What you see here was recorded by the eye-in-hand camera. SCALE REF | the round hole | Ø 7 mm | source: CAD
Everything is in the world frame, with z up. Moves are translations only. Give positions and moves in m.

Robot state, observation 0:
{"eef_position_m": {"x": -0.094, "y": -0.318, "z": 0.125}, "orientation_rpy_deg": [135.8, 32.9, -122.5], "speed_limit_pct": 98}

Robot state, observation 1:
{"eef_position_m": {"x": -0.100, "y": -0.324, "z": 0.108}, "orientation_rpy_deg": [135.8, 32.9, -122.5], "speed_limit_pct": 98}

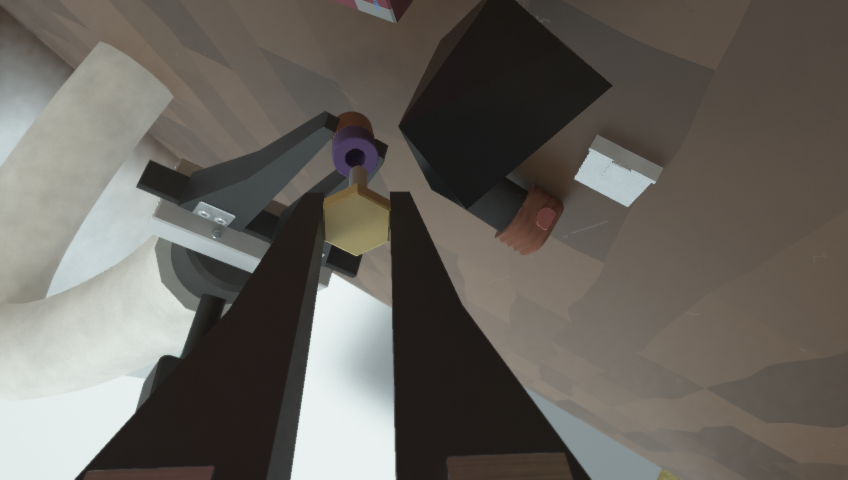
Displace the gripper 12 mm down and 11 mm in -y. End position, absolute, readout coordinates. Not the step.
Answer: {"x": -0.100, "y": -0.335, "z": 0.096}
